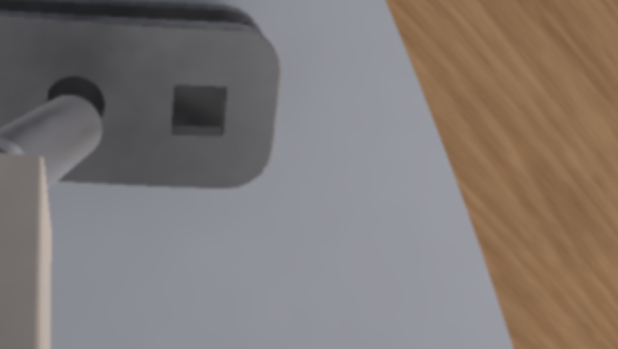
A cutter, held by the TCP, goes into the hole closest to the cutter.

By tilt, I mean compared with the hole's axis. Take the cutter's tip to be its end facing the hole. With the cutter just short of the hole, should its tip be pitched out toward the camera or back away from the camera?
Out toward the camera
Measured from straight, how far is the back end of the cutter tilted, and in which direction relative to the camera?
3.4°, toward the camera
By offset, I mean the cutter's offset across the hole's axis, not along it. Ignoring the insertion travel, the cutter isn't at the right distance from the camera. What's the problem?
It's too close to the camera.
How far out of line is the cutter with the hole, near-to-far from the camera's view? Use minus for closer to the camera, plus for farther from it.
-3.7 mm
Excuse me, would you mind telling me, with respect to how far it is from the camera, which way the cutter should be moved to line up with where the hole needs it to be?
Farther from the camera
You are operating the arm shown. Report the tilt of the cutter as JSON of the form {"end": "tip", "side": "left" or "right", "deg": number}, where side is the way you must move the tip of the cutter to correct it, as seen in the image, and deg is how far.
{"end": "tip", "side": "left", "deg": 14.9}
